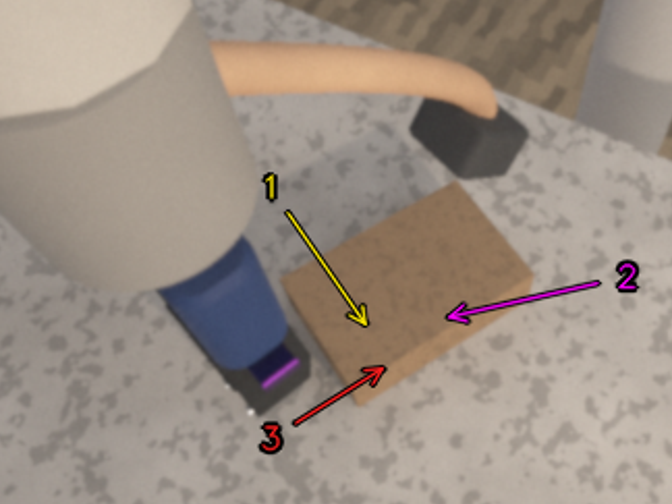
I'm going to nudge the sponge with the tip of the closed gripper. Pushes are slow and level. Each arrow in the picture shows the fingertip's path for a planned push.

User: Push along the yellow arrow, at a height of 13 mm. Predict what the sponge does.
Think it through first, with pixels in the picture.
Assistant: The push goes from (287, 212) to (365, 323).
In the picture, it goes mostly down.
The center of mass is at (409, 289).
The push's line passes left of the center of mass.
Pushing down, left of the center of mass, turns it counterclockwise.
Answer: It slides, and turns counterclockwise by about 30° (seen from above).
